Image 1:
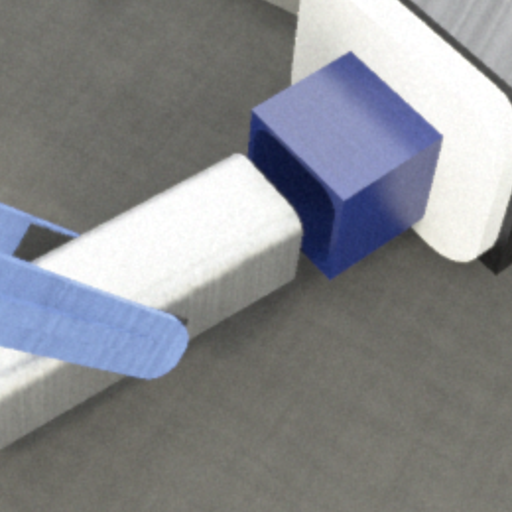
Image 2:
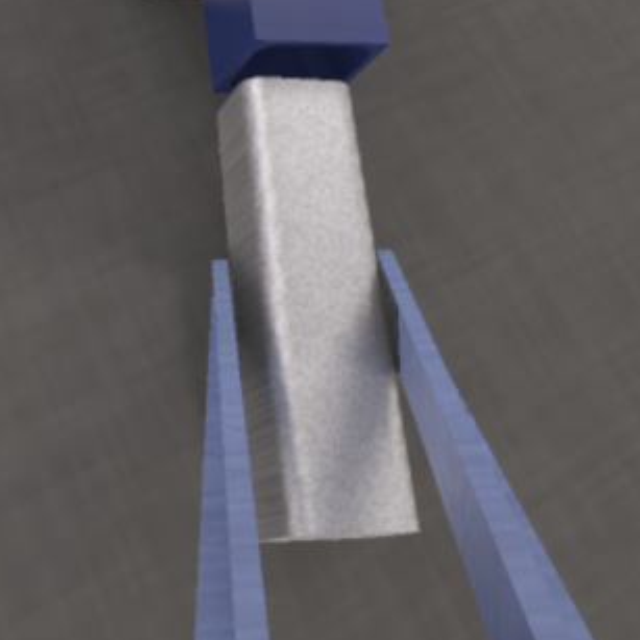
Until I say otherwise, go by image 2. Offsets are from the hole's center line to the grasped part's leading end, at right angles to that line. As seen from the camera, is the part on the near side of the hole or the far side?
far
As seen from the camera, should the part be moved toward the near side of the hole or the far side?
near
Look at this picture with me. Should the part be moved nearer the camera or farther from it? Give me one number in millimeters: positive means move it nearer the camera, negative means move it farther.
+4 mm
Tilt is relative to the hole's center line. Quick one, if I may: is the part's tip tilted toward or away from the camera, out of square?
Away
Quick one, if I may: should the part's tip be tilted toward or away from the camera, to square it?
Toward
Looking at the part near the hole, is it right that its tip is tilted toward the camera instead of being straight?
No
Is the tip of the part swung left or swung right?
It's swung right.
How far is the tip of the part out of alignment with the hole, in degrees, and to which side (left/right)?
2 degrees, right
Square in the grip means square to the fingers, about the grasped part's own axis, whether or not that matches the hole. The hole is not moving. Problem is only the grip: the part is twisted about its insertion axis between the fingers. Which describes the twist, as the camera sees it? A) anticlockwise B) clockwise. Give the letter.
B
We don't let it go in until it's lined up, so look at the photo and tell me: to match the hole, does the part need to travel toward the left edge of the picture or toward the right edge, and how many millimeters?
Toward the right edge, 4 mm
